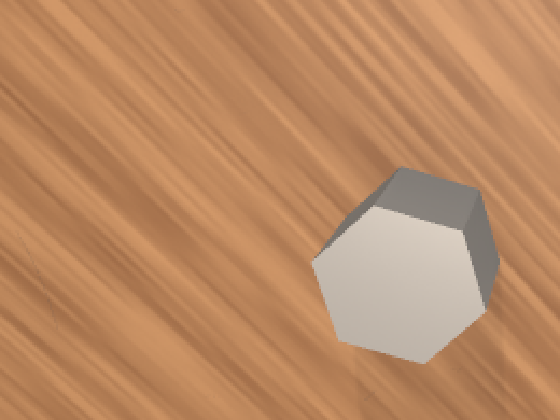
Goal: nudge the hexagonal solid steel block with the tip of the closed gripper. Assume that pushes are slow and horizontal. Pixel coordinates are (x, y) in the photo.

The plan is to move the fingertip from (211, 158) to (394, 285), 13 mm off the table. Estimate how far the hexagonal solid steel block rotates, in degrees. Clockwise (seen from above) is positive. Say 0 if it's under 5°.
-38

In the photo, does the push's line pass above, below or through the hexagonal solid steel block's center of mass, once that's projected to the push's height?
Below it

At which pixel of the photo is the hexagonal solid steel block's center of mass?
(412, 262)
